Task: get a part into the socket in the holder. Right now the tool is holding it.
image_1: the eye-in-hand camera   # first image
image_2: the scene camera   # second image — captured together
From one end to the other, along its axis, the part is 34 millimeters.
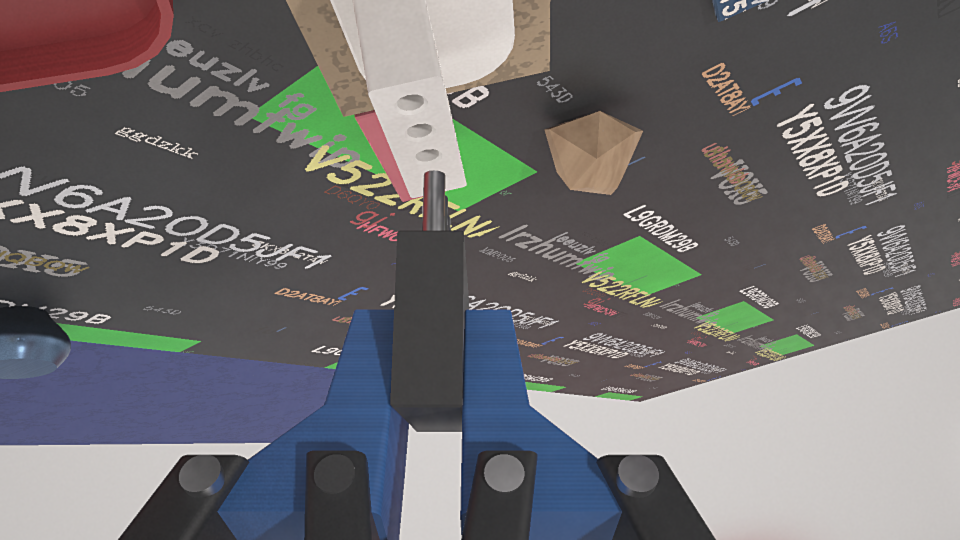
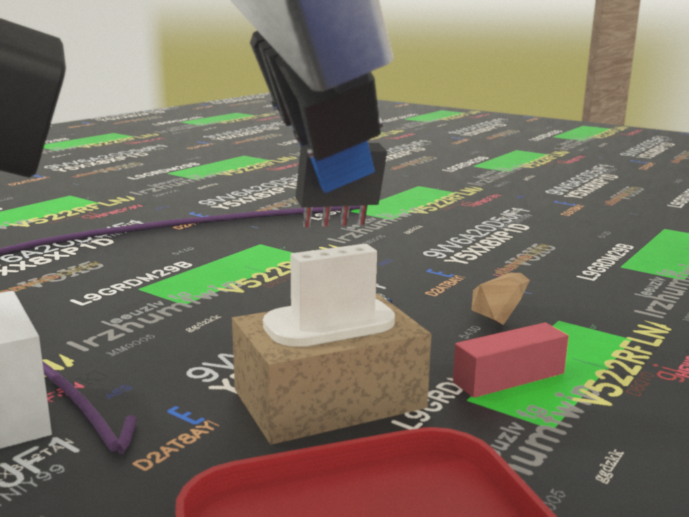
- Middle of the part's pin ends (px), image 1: (439, 208)
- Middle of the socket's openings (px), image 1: (424, 145)
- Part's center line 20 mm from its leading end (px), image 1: (437, 327)
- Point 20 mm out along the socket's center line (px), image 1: (445, 253)
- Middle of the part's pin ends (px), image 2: (334, 224)
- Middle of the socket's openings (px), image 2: (334, 252)
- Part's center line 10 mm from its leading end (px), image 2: (337, 202)
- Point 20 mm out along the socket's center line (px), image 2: (334, 206)
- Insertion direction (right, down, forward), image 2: [-0.01, 0.94, 0.33]
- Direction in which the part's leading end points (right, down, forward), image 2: [-0.13, 0.87, 0.48]
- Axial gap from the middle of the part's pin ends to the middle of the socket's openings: 12.0 mm
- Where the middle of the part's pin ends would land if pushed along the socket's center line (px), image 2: (333, 252)
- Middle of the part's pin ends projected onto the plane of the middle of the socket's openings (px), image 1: (426, 145)
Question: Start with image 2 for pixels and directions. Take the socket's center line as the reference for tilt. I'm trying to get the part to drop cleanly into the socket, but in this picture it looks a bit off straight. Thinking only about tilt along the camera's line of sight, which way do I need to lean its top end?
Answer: Away from the camera
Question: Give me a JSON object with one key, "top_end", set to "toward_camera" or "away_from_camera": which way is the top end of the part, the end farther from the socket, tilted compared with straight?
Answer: {"top_end": "toward_camera"}
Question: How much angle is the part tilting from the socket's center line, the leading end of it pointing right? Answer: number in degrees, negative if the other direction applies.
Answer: -6.4
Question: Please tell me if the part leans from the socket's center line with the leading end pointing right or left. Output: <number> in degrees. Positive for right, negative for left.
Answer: -6.4
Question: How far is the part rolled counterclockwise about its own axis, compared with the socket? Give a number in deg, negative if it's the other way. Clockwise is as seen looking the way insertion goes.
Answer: -4.6
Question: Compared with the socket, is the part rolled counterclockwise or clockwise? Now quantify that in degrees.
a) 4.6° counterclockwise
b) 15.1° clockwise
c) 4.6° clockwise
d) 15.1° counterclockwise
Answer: c
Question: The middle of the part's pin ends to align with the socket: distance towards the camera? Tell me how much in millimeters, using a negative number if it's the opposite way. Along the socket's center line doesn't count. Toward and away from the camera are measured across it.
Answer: 0.5
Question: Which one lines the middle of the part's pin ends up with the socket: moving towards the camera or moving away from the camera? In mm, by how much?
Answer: 0.5 mm towards
